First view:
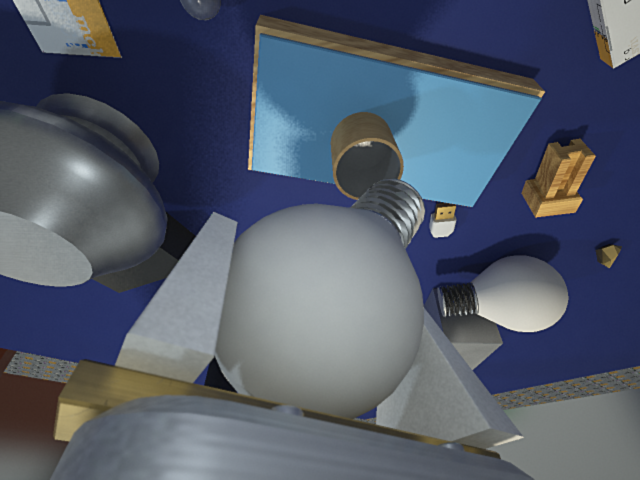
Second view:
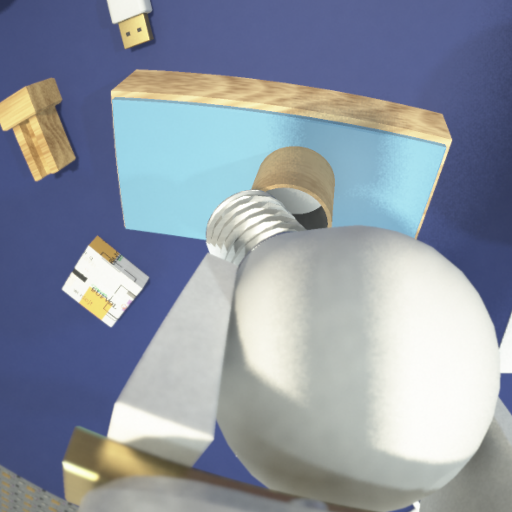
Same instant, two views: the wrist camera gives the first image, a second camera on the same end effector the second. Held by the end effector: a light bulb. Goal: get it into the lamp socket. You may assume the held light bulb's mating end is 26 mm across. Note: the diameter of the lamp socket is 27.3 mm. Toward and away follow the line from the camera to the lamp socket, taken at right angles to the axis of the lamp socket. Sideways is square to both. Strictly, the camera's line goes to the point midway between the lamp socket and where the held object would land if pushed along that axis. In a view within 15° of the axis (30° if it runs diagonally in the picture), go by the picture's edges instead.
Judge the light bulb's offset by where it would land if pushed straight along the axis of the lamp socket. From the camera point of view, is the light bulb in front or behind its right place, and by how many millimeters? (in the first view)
Behind, 11.3 mm
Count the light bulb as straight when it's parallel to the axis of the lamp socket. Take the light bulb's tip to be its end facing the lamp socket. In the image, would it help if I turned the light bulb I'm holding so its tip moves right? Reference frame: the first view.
No
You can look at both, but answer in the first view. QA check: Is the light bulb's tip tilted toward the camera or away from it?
The tip is tilted 13° away from the camera.
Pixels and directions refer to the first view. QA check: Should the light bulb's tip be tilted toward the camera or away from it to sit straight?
The tip should be tilted 13° toward the camera.
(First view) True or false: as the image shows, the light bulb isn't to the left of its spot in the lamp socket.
True
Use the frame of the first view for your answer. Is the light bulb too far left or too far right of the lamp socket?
right
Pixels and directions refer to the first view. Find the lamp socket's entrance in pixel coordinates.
[368, 171]
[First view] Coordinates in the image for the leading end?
[395, 205]
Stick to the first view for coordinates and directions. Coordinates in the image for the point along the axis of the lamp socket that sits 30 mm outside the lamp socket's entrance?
[378, 214]
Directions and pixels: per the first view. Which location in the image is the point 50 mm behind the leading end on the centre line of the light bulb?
[333, 284]
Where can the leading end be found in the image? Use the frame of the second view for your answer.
[244, 226]
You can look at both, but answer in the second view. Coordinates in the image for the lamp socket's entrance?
[286, 223]
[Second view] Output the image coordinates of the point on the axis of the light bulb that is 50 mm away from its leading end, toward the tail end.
[329, 338]
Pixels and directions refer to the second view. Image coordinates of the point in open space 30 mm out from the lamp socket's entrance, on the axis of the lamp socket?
[273, 285]
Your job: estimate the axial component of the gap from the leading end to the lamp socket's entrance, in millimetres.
13.2 mm
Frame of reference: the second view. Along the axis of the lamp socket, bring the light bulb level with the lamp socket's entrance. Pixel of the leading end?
[252, 202]
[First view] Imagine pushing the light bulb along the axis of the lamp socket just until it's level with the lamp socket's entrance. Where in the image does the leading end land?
[389, 188]
